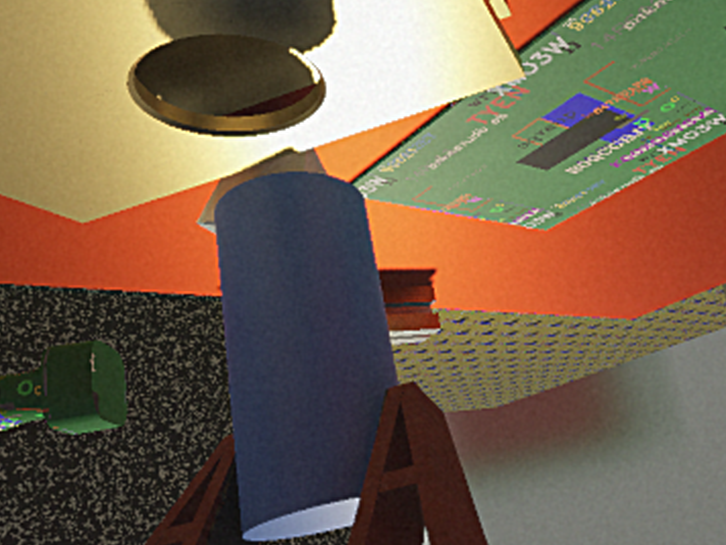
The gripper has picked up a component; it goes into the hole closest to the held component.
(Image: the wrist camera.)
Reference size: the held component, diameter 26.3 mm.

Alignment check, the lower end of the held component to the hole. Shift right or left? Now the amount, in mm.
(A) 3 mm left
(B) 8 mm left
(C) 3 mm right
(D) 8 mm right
B
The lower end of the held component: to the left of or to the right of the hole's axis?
right
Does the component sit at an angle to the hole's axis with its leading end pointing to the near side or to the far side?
far side
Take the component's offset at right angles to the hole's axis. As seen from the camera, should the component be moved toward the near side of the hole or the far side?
near
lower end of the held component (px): (292, 212)
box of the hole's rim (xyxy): [133, 38, 321, 135]
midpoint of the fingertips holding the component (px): (332, 424)
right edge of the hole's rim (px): (321, 90)
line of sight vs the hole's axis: 57°
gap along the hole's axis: 20 mm
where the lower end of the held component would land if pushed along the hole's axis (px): (281, 116)
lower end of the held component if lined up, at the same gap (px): (243, 194)
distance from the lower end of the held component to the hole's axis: 12 mm
